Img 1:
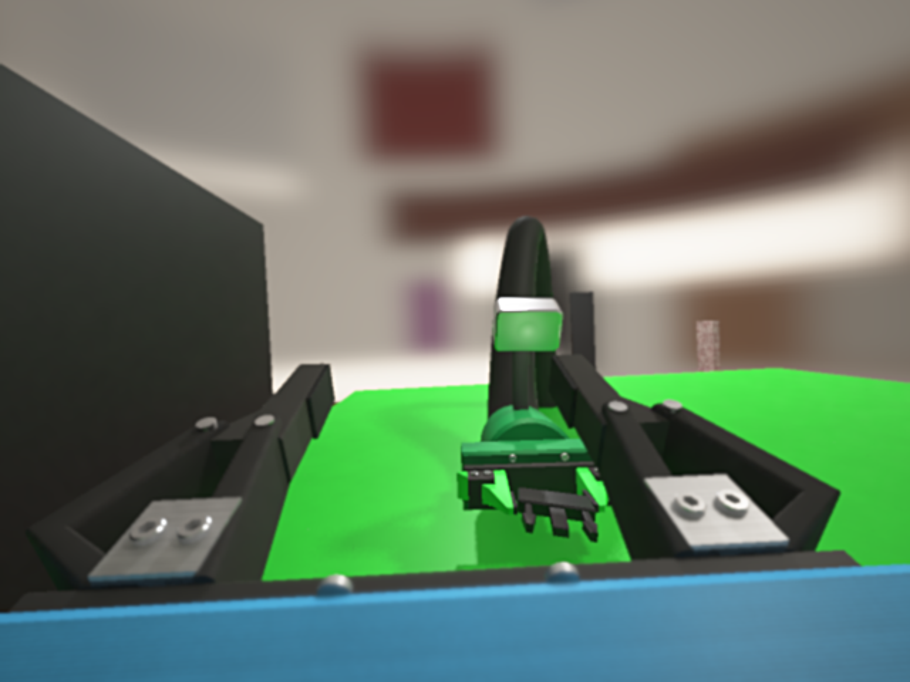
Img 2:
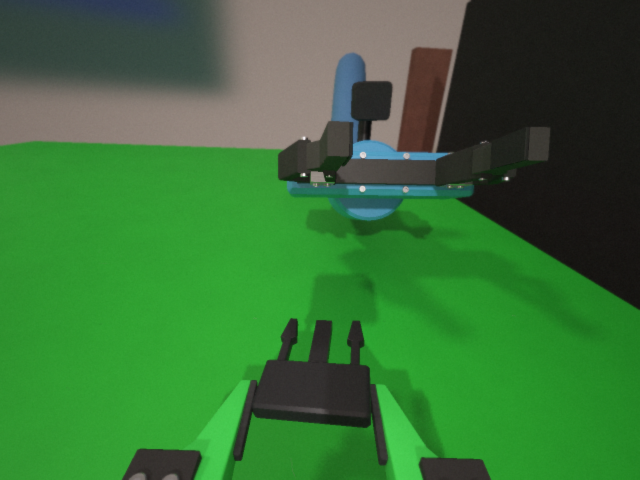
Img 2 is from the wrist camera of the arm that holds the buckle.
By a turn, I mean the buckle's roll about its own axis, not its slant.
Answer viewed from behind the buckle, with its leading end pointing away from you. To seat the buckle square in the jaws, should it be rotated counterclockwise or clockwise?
Clockwise

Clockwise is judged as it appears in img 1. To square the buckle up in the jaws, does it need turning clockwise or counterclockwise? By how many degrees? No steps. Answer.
Counterclockwise, 6.5 deg

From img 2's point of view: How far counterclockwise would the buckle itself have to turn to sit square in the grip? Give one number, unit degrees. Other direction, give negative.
-6.5
